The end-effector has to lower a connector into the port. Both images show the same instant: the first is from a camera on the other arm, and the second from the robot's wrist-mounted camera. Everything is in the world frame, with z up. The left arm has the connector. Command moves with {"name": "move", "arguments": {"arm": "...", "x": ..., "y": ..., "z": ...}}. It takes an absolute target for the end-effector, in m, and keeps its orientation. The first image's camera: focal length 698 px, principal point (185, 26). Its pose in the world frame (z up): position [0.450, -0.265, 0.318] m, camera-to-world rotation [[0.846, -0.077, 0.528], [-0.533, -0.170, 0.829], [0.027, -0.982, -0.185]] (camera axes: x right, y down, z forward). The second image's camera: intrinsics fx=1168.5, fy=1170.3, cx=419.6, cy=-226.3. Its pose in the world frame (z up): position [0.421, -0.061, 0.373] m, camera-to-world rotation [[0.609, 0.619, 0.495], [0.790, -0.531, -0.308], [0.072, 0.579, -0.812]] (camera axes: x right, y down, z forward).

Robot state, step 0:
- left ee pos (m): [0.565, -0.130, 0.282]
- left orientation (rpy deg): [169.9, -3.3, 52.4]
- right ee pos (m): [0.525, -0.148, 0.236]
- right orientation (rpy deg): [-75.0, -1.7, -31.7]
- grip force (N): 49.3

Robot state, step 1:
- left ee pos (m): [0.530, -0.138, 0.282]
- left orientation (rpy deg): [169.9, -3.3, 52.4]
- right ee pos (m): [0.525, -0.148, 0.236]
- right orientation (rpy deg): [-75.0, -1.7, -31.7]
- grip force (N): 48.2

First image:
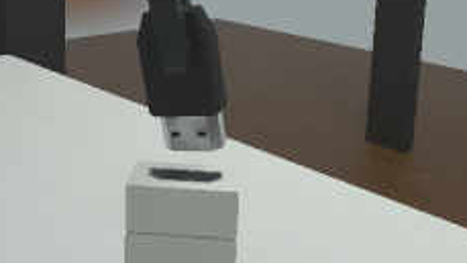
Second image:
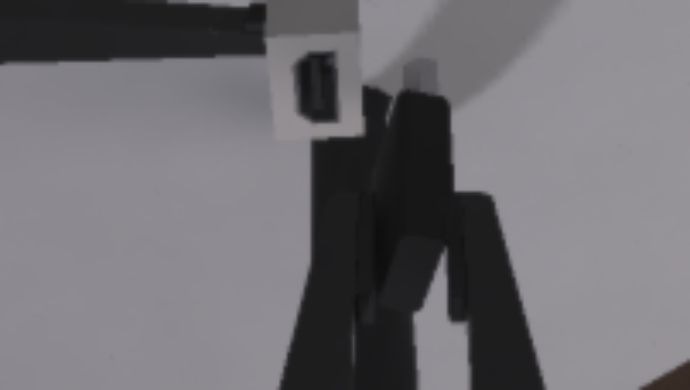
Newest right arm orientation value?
[-75.0, -1.7, -31.7]

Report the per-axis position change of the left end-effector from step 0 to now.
[-0.035, -0.008, 0.000]

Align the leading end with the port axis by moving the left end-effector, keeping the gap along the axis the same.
{"name": "move", "arguments": {"arm": "left", "x": 0.521, "y": -0.148, "z": 0.282}}
